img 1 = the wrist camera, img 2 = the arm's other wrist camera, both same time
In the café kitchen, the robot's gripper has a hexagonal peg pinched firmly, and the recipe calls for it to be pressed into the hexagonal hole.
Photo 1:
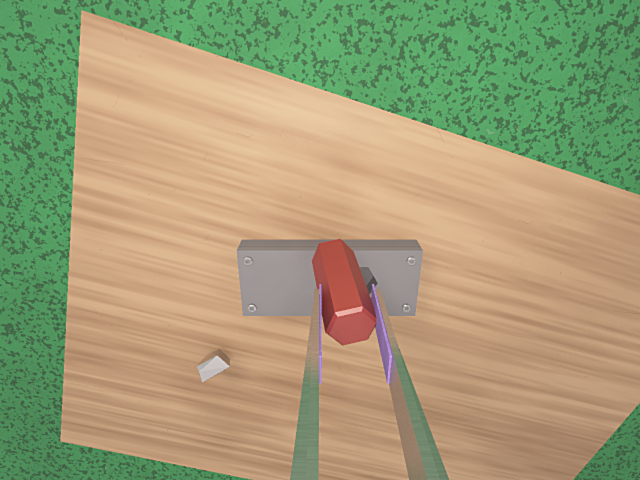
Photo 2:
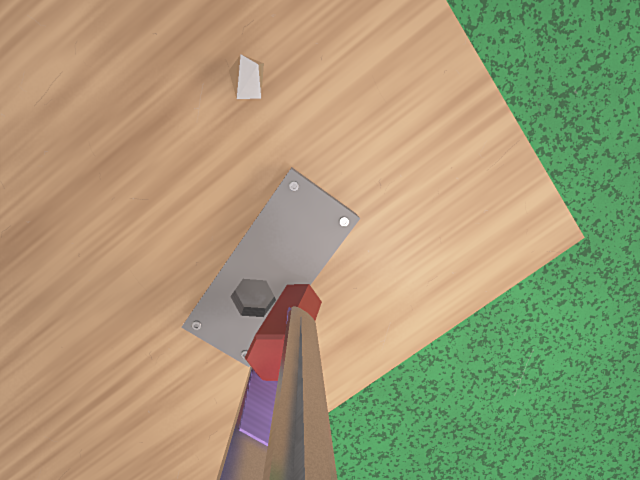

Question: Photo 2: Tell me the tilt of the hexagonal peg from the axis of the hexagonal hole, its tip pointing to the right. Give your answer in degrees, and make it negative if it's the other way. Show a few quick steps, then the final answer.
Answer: Tip at [300, 301]
50 mm back along its center line: [272, 359]
If it were straight, that would be at [300, 358]
The difference has a component of 27.4 px to the left
At about 2.87 px/mm, that's 27.4 / 2.87 = 9.5 mm
Its back end leans asin(9.5 / 50) = 11° that way, so its tip points to the right
=> 11
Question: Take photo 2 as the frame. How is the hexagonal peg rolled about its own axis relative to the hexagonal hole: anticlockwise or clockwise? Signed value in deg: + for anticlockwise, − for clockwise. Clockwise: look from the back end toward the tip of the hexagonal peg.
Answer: 11
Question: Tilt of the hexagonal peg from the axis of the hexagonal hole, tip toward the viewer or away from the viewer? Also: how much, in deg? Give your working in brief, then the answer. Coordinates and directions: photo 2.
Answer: Tip at [300, 301]
50 mm back along its center line: [272, 359]
If it were straight, that would be at [300, 358]
The difference has a component of 6.3 px away from the viewer
At about 2.58 px/mm, that's 6.3 / 2.58 = 2.4 mm
Its back end leans asin(2.4 / 50) = 3° that way, so its tip points toward the viewer
=> 3° toward
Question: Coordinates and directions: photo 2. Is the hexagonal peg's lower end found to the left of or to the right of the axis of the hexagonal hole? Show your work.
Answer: Tip at [300, 301], hexagonal hole at [253, 298]
Gap along the axis ≈ 4.3 mm
Pushed straight in, it lands at [300, 297]
Its miss has a component of 46.5 px to the right
Scale that way ≈ 2.07 px/mm
Offset = 46.5 / 2.07 = 22.5 mm
=> Right
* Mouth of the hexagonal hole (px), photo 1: [356, 283]
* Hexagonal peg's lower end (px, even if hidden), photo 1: [332, 254]
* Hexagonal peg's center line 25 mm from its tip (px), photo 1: [341, 286]
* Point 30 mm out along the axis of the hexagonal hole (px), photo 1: [362, 316]
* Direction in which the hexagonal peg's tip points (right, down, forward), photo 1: [-0.13, -0.53, 0.84]
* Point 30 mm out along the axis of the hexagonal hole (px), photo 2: [244, 327]
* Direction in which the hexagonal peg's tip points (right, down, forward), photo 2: [0.15, -0.25, 0.96]
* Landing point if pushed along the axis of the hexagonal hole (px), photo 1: [332, 251]
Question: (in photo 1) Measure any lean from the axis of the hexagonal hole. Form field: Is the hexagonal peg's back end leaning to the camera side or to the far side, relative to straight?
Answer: The back end leans 10° to the far side.
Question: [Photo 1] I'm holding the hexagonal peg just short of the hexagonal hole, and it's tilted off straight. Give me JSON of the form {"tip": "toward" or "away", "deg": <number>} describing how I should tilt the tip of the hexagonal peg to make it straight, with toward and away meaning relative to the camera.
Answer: {"tip": "away", "deg": 10}
